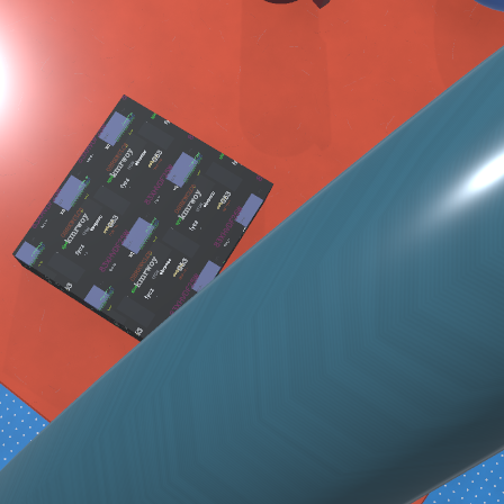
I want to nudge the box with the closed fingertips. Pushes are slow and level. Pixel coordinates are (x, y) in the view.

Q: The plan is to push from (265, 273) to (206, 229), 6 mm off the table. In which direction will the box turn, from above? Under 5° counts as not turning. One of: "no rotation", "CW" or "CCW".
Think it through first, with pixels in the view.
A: In the view, it goes mostly left.
The center of mass is at (144, 226). Projected to the push's height, it's at (145, 231).
The push's line passes above the center of mass.
Pushing left, above the center of mass, turns it counterclockwise.
Answer: CCW
